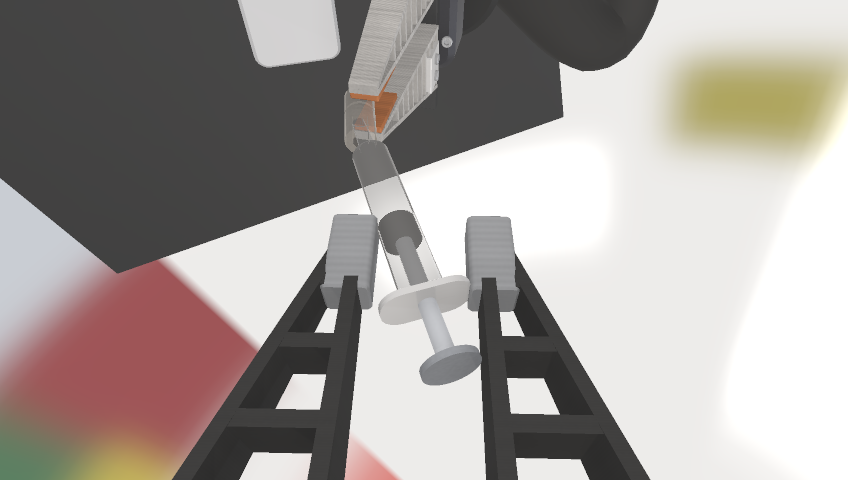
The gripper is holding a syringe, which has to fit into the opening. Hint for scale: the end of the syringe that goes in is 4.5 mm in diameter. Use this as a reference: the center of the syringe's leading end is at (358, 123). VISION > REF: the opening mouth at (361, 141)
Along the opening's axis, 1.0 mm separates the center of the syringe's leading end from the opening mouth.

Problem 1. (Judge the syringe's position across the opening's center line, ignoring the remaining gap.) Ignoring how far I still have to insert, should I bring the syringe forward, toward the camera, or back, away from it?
I should bring it back.
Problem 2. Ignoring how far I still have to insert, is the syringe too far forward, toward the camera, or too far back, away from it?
It's too far forward.
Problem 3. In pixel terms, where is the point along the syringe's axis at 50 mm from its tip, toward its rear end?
(407, 253)
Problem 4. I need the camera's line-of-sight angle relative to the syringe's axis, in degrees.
36 degrees
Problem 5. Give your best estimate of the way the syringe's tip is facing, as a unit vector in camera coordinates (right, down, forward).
[-0.30, -0.73, 0.62]
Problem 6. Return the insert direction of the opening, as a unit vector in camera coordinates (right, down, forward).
[-0.11, -0.75, 0.65]
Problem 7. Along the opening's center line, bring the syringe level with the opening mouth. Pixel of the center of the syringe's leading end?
(358, 121)
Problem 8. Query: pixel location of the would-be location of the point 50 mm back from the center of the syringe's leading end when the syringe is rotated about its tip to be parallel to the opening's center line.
(363, 259)
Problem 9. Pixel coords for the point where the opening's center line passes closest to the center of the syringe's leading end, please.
(361, 143)
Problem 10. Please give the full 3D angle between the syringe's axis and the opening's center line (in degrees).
11 degrees
